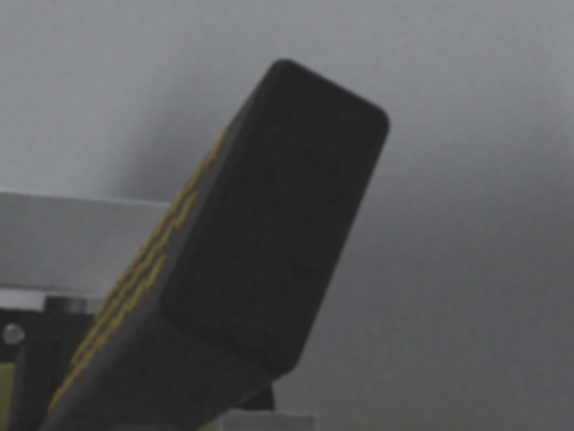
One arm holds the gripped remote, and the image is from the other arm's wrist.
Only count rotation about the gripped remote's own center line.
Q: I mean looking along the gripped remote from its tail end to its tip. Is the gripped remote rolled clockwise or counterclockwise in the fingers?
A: Counterclockwise

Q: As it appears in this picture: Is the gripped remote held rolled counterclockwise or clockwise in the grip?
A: Clockwise

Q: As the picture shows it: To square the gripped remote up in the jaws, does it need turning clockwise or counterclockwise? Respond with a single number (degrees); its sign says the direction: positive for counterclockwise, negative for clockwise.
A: +21.9
